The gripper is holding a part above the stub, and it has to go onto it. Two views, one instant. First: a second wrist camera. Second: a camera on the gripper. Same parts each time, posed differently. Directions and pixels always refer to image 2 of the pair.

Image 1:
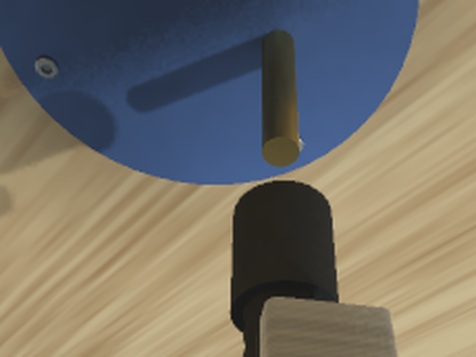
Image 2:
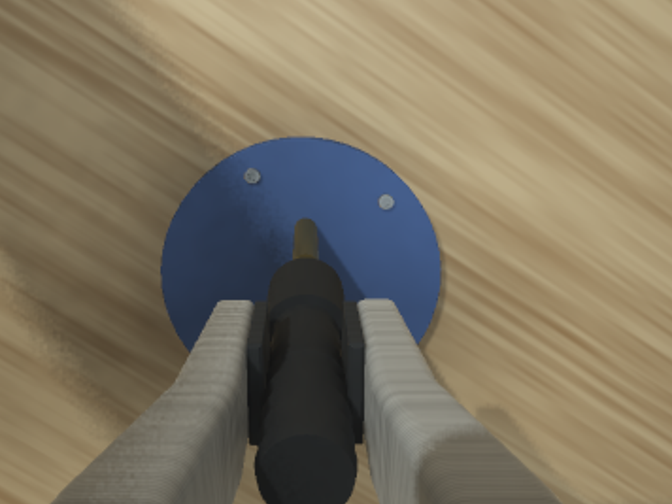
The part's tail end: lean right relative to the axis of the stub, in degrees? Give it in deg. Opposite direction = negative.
0
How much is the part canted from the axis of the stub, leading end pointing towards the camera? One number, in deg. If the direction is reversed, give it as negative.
0
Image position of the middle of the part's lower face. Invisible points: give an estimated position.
(305, 292)
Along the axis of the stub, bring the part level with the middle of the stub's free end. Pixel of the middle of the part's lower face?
(305, 267)

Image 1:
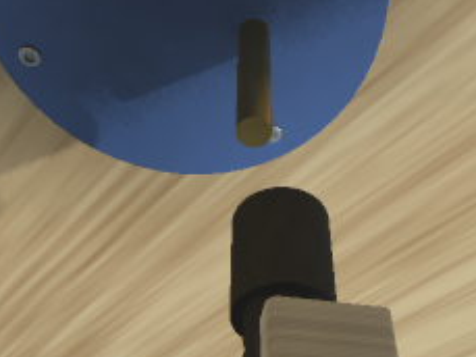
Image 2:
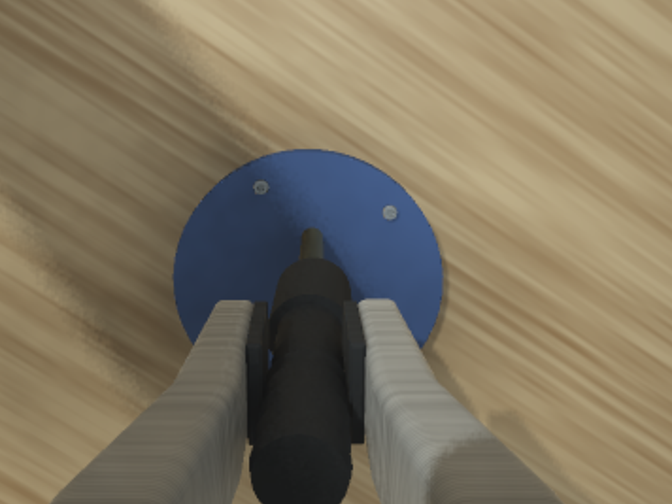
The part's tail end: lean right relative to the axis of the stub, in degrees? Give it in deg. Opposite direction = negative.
-1
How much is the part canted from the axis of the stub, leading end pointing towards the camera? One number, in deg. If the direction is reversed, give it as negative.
0
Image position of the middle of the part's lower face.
(313, 292)
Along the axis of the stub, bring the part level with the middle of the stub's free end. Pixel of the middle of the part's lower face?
(314, 259)

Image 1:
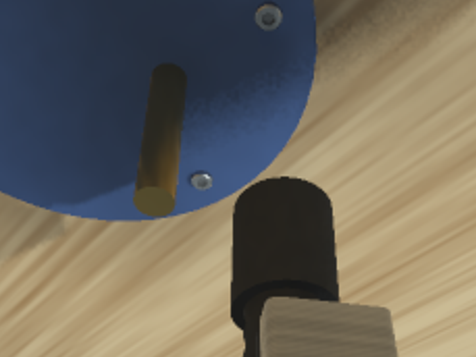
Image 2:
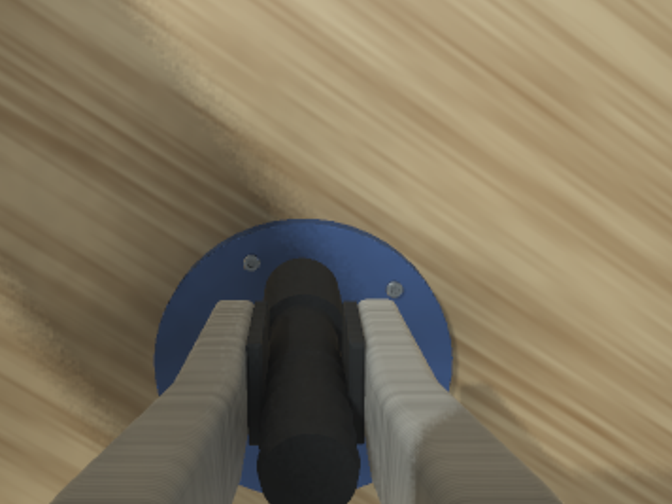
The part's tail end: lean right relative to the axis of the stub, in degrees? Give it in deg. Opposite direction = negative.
+1
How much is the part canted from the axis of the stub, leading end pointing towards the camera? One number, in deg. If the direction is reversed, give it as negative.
0
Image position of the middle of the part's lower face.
(301, 293)
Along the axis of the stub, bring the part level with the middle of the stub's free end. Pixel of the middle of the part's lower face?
(301, 292)

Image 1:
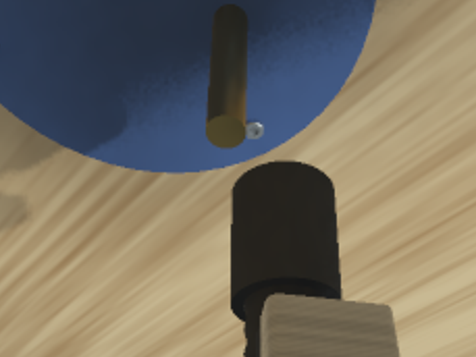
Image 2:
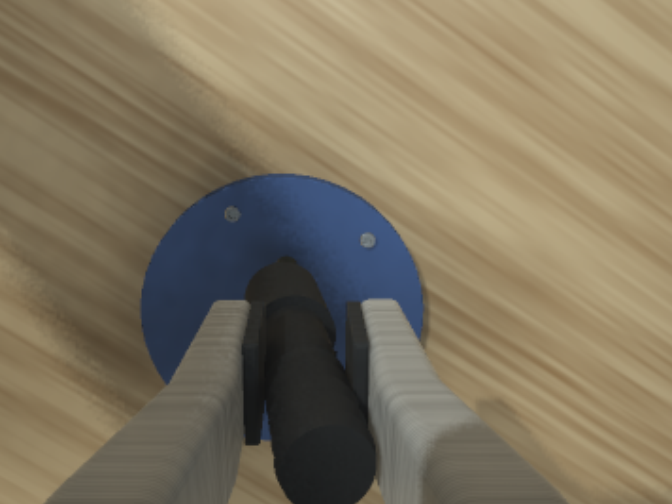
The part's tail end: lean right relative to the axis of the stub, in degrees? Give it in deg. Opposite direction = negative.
+8
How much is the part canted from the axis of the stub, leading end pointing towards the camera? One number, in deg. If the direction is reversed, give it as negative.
-3
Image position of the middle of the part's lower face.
(281, 297)
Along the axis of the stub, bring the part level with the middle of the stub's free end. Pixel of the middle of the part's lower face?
(283, 276)

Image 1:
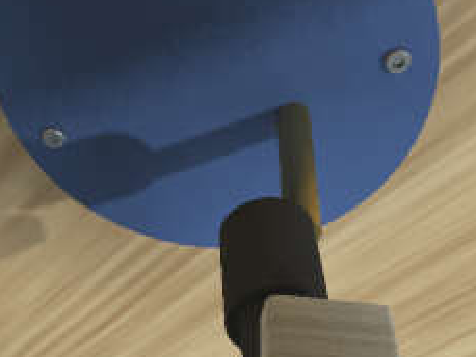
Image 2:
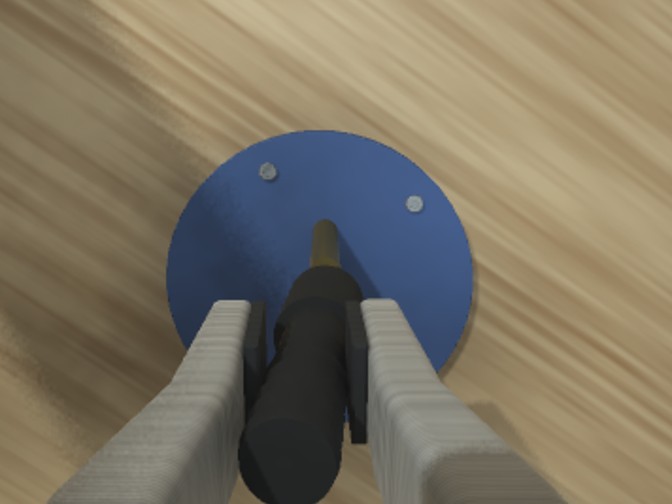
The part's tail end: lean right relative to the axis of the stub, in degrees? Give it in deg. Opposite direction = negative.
-5
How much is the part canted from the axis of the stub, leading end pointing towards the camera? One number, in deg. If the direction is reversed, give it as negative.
-3
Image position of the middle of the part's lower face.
(326, 301)
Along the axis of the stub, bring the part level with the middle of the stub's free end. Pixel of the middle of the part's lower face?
(326, 299)

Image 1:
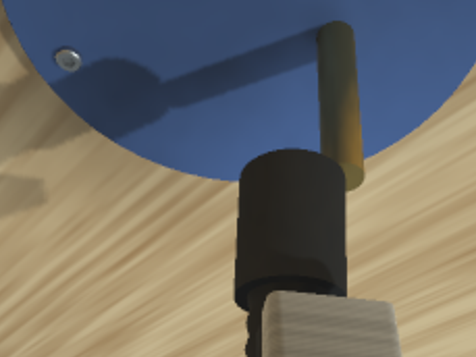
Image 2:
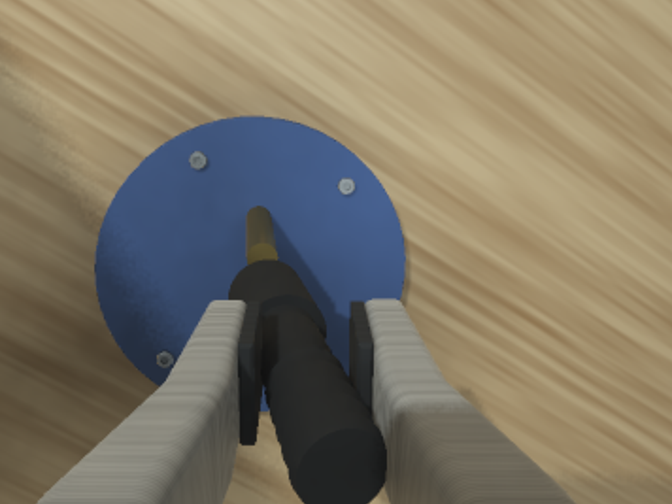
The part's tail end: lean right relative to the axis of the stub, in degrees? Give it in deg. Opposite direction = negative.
+8
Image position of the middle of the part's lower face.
(265, 294)
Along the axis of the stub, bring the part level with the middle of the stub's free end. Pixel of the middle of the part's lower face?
(265, 292)
